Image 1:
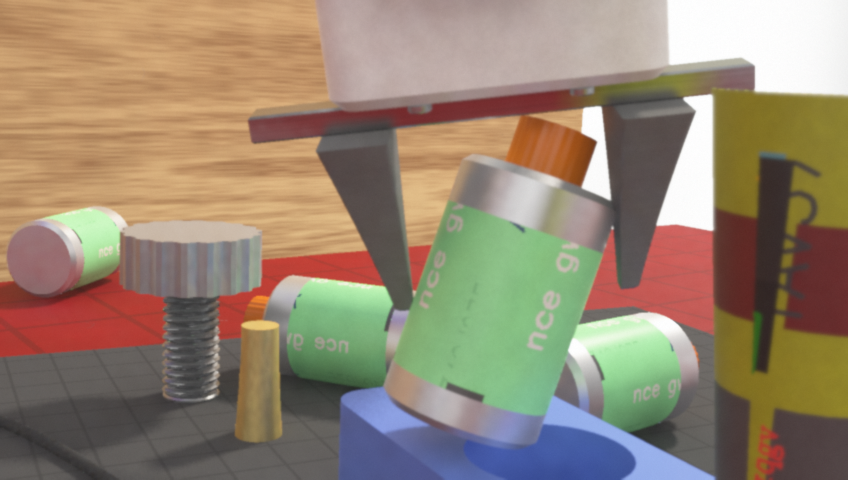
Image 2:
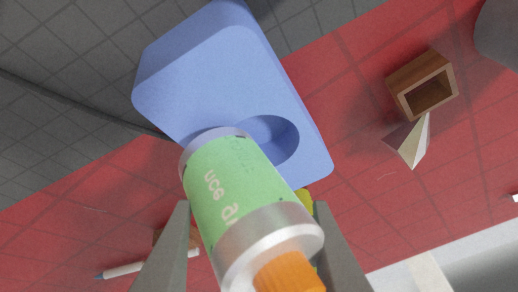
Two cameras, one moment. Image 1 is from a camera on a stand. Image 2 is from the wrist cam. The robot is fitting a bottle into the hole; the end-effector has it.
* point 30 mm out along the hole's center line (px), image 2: [272, 195]
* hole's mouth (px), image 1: [549, 453]
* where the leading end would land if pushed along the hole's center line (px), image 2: [217, 148]
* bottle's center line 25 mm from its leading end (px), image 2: [237, 195]
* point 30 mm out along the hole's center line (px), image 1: [557, 328]
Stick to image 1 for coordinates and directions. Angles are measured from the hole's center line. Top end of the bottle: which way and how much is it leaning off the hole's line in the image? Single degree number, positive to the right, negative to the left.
15.9°
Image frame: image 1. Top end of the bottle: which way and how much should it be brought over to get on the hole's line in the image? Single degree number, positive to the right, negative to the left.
-15.9°
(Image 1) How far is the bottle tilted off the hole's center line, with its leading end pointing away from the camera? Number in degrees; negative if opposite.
-8.7
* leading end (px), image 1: [457, 419]
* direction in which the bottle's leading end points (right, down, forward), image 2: [-0.43, -0.57, 0.70]
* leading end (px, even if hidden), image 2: [217, 158]
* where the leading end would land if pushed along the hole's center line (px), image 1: [455, 446]
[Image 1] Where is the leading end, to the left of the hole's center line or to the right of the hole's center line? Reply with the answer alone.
left
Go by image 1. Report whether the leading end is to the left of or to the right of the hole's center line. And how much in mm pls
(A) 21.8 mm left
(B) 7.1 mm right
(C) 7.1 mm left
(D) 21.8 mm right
A
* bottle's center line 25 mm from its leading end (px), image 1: [492, 319]
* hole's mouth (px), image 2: [260, 145]
